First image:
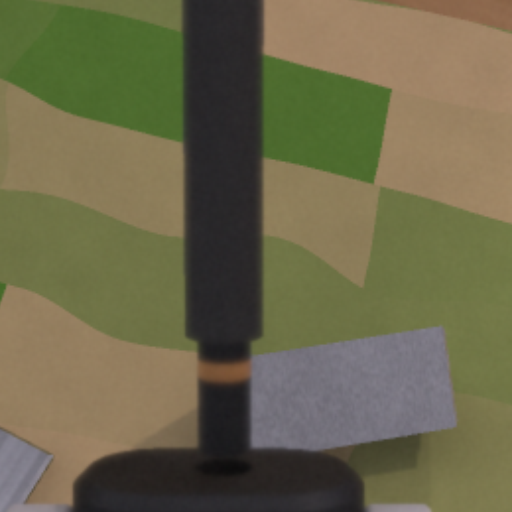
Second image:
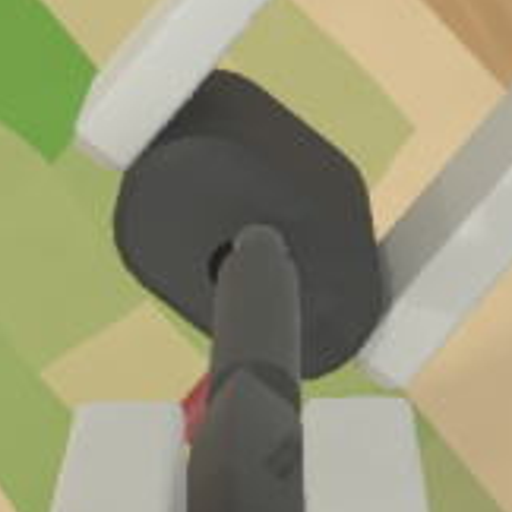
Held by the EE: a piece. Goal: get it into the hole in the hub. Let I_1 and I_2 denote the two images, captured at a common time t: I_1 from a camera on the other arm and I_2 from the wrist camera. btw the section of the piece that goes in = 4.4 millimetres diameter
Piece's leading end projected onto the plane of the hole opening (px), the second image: [259, 240]
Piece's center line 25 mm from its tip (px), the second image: [255, 340]
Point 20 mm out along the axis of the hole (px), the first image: [222, 238]
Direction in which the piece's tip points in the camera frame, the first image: [0.00, 0.98, 0.18]
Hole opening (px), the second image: [237, 268]
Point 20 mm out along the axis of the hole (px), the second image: [232, 340]
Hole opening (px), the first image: [223, 467]
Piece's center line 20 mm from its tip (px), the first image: [223, 213]
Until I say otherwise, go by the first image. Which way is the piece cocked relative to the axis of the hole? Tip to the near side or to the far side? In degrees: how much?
0°
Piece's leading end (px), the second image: [259, 248]
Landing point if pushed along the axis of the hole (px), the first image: [224, 478]
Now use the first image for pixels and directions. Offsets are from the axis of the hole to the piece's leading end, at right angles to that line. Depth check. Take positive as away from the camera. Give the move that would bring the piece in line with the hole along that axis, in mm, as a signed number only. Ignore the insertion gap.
+3.1
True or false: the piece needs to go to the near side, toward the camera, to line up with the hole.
False
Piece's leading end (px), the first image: [224, 449]
